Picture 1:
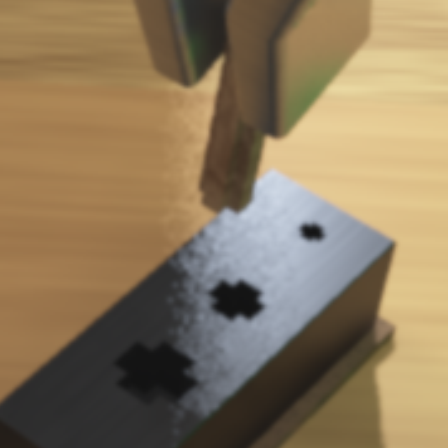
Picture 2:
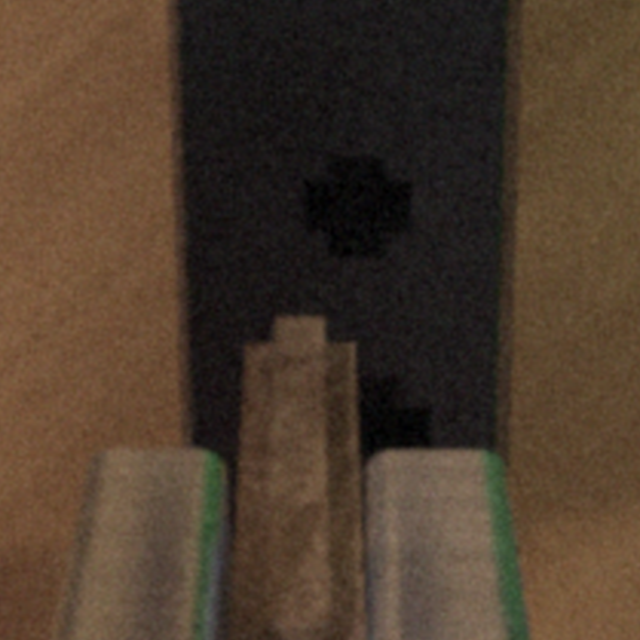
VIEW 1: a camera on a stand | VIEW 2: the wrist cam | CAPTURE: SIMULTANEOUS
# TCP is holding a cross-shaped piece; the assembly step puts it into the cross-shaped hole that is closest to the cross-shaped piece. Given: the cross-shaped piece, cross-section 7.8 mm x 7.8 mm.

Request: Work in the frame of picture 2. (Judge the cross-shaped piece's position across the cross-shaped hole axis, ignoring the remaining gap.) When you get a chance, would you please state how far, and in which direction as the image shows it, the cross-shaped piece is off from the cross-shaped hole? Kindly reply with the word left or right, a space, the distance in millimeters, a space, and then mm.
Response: left 3.9 mm

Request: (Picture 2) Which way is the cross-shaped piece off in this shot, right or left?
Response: It's off to the left.

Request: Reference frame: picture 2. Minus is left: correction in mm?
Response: 3.9 mm

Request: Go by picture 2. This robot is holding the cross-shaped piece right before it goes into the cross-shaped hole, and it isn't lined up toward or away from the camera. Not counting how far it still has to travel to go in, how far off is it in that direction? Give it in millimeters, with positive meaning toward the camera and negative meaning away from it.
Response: -2.6 mm

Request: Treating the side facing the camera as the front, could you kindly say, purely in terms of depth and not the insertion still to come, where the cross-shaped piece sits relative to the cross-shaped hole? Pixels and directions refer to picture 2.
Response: Behind it
